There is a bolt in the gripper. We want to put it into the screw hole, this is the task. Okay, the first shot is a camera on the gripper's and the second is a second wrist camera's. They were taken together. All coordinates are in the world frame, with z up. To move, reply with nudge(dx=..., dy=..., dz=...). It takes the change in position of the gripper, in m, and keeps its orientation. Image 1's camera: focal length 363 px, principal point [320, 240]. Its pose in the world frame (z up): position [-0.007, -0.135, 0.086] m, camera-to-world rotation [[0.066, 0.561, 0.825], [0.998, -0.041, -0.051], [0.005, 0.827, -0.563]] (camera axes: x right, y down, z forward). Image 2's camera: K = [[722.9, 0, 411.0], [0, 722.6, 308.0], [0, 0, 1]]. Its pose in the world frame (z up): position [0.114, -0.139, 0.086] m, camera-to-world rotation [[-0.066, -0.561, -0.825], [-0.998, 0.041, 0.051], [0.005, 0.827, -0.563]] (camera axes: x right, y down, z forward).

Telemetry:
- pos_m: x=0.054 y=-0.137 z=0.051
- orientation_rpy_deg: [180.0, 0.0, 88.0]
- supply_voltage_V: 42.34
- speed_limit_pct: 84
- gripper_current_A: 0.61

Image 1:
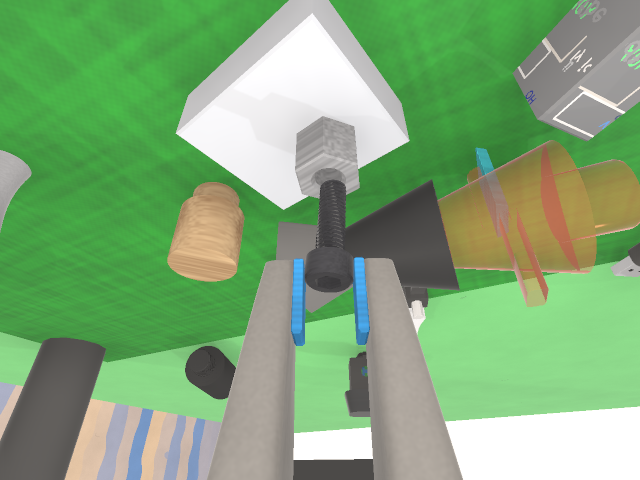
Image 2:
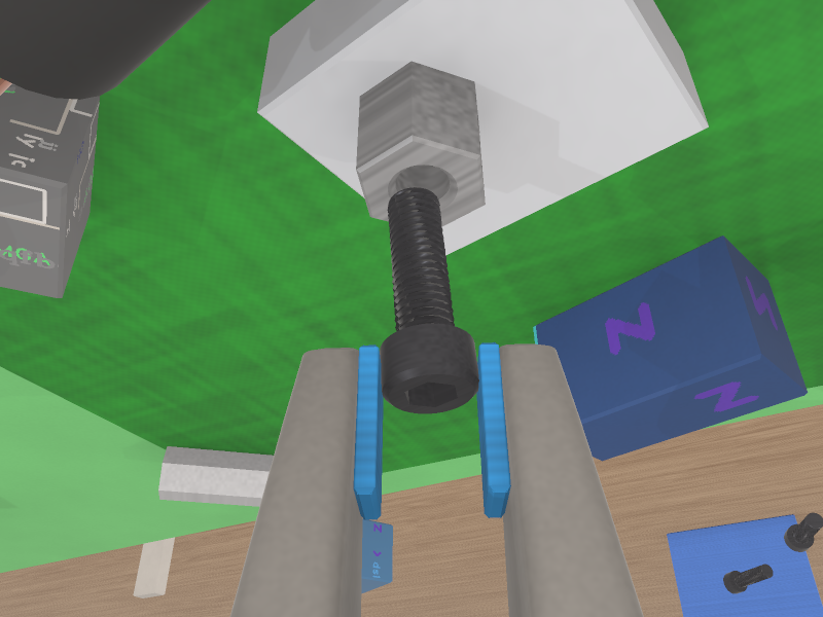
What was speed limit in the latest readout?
84%

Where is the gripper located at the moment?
x=0.054 y=-0.137 z=0.051

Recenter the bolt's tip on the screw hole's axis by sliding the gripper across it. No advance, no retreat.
nudge(dx=0.000, dy=-0.001, dz=0.000)
